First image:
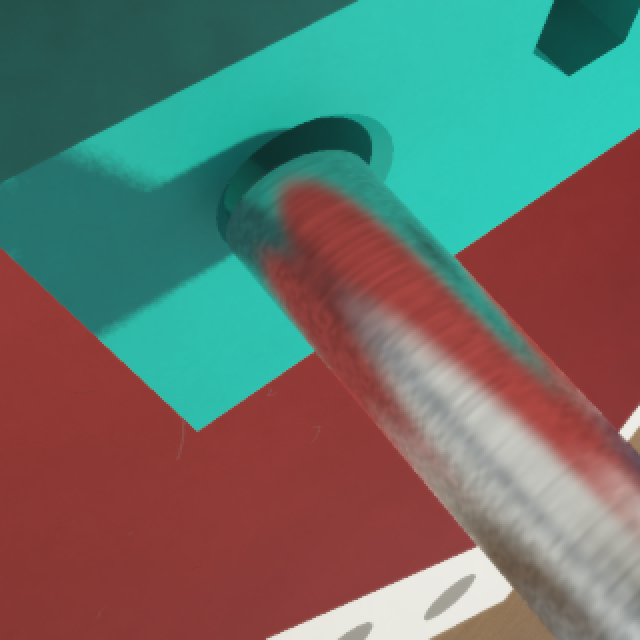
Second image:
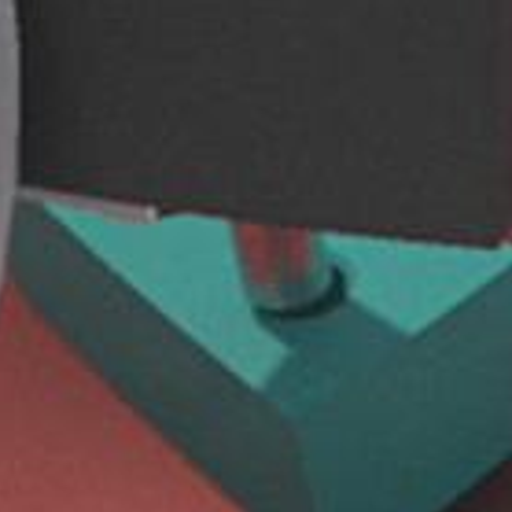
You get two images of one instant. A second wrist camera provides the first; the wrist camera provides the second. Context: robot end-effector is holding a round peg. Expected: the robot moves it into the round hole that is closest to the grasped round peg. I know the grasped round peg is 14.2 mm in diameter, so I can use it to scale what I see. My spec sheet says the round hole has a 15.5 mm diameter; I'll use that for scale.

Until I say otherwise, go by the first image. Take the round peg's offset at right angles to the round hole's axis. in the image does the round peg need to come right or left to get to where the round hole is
right

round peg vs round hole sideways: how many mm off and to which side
1.9 mm, left

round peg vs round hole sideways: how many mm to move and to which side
1.9 mm, right

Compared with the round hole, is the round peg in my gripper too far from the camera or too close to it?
It's too close to the camera.

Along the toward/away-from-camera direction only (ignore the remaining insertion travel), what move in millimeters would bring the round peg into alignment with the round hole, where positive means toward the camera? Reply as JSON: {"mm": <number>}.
{"mm": -4.3}

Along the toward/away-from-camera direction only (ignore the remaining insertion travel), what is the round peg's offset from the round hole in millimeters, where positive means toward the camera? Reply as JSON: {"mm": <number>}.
{"mm": 4.3}
